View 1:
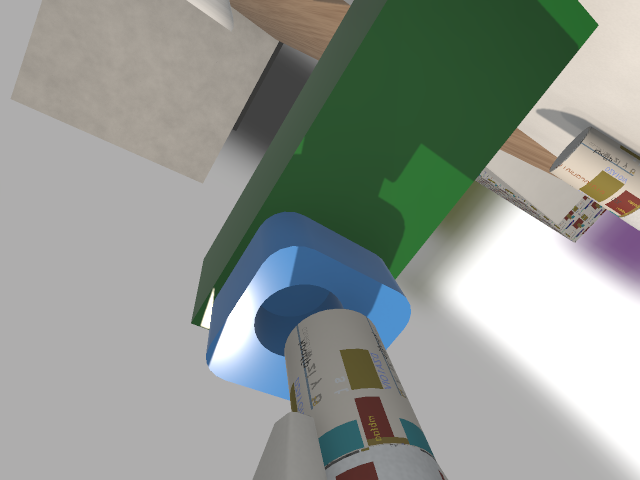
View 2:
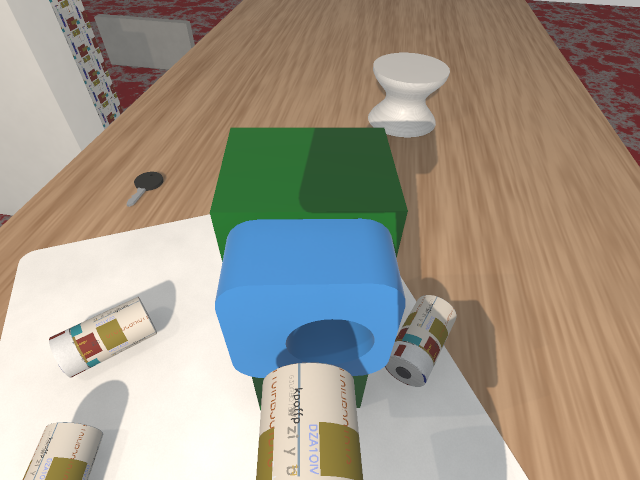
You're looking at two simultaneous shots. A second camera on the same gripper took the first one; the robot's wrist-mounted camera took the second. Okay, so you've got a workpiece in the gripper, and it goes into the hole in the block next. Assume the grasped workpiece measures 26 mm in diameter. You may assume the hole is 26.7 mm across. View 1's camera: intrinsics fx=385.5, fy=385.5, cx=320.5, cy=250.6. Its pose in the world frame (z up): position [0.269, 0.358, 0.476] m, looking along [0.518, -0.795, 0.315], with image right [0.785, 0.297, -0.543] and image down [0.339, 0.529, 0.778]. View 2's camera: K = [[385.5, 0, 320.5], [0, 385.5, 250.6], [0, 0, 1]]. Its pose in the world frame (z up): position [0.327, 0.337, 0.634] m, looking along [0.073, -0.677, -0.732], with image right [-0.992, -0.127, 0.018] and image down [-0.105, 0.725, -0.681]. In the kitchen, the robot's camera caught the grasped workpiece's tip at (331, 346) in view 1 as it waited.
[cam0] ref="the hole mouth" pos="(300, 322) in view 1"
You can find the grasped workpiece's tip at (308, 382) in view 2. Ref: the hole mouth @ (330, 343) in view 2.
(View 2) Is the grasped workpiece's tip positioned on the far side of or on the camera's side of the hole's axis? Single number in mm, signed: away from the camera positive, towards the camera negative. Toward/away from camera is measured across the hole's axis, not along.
3

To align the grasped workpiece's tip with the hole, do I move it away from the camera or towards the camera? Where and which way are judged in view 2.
Towards

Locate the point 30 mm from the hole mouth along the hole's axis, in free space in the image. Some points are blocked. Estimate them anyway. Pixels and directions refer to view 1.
(316, 407)

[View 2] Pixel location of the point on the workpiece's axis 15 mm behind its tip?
(309, 438)

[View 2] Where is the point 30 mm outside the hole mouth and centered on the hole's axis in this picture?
(336, 452)

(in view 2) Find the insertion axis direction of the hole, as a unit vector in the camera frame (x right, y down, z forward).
[-0.03, -0.73, 0.68]

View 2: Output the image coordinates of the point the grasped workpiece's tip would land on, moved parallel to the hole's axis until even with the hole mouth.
(308, 349)

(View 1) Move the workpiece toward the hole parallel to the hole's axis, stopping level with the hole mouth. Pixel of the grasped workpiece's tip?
(325, 322)
